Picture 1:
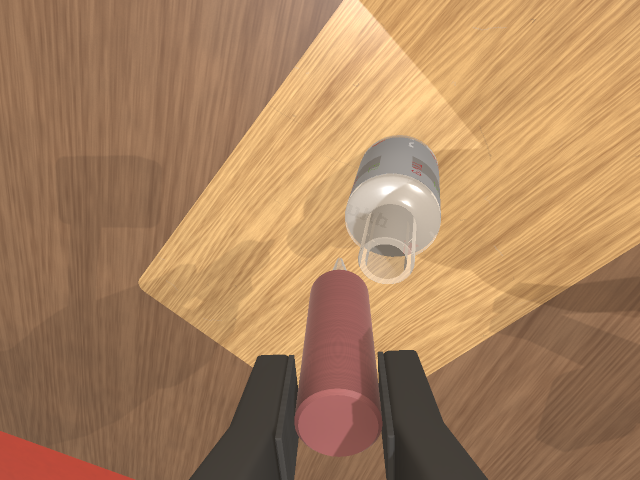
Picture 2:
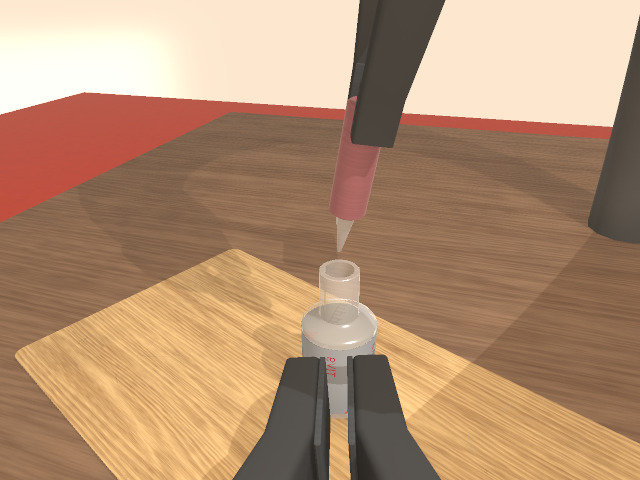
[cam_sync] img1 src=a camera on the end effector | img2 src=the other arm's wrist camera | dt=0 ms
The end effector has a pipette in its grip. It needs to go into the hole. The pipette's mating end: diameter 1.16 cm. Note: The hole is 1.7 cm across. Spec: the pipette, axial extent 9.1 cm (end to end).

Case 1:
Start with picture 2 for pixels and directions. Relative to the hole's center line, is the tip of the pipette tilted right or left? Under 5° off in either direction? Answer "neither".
Left
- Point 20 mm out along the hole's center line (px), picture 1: [381, 291]
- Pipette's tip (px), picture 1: [339, 260]
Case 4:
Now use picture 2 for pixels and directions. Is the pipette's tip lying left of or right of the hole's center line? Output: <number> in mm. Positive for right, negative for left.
-0.5
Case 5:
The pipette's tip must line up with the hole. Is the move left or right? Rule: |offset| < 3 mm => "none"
none
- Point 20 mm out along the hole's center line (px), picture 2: [339, 238]
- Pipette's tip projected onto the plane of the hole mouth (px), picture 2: [338, 252]
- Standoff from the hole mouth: 1.4 mm
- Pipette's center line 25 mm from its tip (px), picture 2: [345, 216]
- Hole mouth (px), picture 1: [385, 261]
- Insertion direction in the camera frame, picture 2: [0.01, 0.88, 0.47]
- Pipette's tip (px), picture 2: [338, 250]
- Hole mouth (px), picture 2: [339, 269]
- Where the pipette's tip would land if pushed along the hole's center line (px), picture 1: [340, 258]
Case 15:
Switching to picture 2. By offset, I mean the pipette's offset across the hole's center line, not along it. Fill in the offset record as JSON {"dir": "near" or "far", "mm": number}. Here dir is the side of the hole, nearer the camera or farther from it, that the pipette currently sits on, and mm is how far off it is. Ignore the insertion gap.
{"dir": "far", "mm": 18.9}
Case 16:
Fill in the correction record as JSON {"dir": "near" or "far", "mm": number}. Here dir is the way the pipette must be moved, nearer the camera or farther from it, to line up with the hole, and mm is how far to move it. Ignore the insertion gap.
{"dir": "near", "mm": 18.9}
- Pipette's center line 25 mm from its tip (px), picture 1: [339, 289]
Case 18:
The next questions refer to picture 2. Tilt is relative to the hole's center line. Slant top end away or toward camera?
away
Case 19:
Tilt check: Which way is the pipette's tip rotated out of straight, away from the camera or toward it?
The tip is rotated 8.9° away from the camera.
